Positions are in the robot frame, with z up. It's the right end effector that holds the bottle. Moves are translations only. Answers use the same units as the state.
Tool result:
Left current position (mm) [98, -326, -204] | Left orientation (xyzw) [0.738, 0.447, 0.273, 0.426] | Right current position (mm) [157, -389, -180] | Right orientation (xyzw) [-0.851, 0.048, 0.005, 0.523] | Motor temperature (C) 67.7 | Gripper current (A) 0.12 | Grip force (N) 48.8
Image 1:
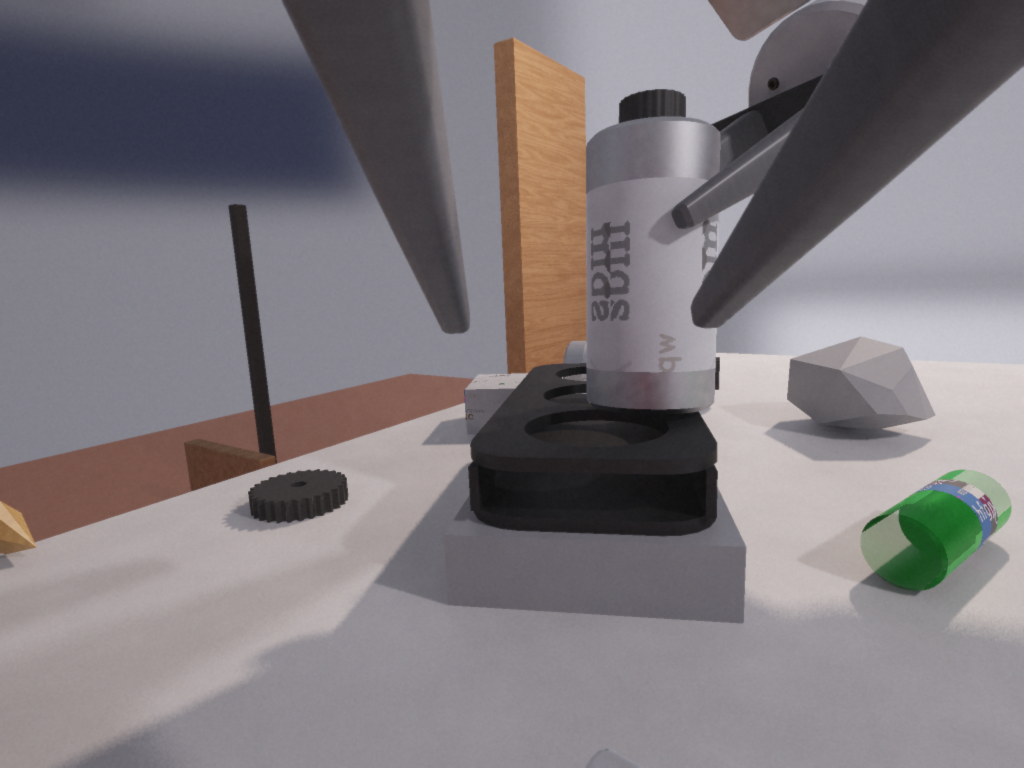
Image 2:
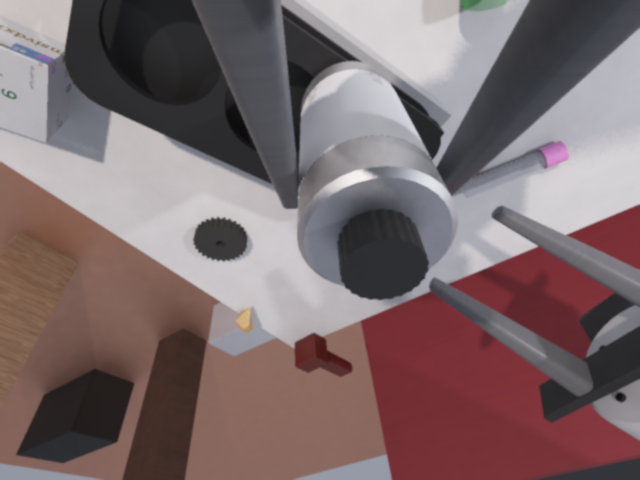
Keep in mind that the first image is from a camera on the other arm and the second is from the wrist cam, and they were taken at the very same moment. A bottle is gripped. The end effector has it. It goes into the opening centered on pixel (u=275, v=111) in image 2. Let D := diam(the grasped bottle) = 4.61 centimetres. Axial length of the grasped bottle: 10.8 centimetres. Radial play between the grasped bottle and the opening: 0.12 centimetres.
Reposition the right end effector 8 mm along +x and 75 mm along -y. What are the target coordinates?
[165, -464, -180]
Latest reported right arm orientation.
[-0.851, 0.048, 0.005, 0.523]
